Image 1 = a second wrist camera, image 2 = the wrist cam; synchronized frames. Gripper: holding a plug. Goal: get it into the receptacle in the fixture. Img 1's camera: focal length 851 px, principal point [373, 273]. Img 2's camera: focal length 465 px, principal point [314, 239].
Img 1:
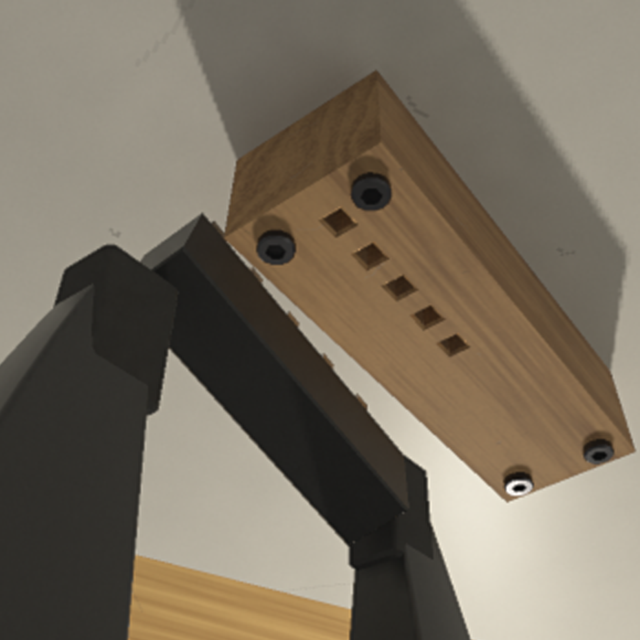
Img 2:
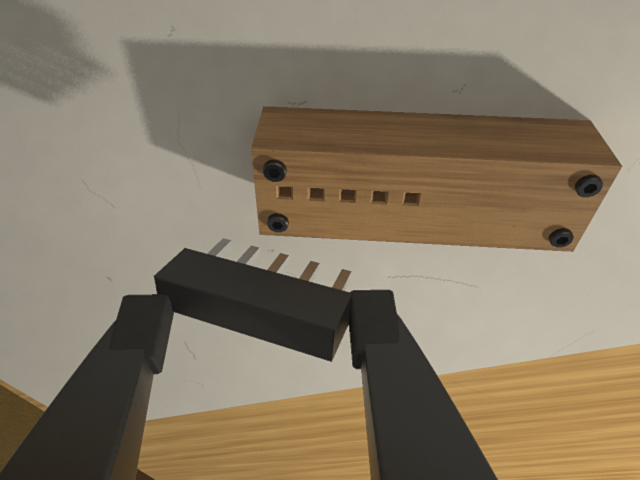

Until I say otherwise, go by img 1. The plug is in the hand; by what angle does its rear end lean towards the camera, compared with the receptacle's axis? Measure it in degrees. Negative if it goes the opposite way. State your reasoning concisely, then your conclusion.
If it were straight, the plug would be seen about 45° from end-on
It's seen about 25° from end-on
Its rear end leans 45 - 25 = 20° towards the camera, so its leading end points away from the camera
So: 20
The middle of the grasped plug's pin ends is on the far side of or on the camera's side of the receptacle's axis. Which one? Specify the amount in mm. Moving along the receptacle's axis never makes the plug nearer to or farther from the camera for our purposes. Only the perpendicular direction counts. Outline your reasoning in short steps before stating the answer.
Img 1: leading end at [287, 321], receptacle at [399, 287]
Img 2: leading end at [284, 257], receptacle at [347, 196]
Let g be the gap along the axis, d the offset away from img 1's camera, and s the offset to the right in img 1
s ≈ -16.5 mm
In img 1 it looks 3.5 mm out along the axis: 0.68 g + 0.73 d + 0.07 s = 3.5
In img 2 it looks -15.2 mm across the axis (right is positive): 0.78 d + 0.62 s = -15.2
Solving: g = 13.7 mm, d = -6.4 mm
So: Camera's side, 6.4 mm
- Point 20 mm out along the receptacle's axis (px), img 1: [407, 386]
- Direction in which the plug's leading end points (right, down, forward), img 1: [-0.02, -0.36, 0.93]
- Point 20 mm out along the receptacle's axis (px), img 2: [346, 252]
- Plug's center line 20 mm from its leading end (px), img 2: [247, 307]
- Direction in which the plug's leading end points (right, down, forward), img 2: [0.35, -0.50, 0.79]
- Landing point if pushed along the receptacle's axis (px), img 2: [290, 221]
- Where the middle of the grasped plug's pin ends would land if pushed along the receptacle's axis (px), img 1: [291, 257]
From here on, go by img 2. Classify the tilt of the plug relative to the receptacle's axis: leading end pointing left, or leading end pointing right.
Right
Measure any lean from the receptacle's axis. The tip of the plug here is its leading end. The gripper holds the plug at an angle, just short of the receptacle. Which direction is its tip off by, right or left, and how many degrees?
Right, 17 degrees
